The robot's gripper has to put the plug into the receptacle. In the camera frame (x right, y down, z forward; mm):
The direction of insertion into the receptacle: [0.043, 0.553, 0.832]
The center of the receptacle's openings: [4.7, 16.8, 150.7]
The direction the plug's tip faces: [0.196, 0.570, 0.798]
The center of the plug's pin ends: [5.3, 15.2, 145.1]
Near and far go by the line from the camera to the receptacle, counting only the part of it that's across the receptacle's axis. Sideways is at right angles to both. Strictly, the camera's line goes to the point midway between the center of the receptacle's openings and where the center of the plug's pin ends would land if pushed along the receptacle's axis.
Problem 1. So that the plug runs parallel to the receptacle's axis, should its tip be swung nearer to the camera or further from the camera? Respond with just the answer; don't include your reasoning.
Further

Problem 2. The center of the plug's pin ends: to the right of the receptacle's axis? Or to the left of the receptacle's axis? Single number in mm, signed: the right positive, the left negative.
1

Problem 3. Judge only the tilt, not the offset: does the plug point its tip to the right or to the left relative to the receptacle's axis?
Right

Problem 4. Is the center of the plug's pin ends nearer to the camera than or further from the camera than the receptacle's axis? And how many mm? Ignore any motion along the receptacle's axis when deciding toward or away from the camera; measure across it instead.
Nearer, 2 mm
